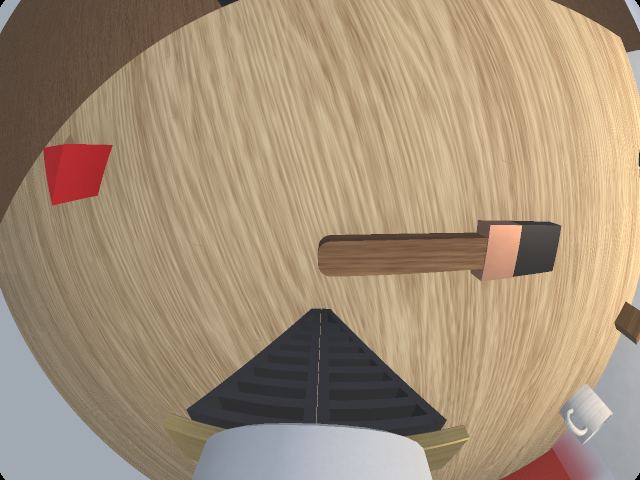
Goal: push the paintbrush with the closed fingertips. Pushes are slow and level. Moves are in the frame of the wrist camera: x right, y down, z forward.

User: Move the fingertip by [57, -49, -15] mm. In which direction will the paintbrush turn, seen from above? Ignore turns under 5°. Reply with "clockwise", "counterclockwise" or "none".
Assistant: clockwise
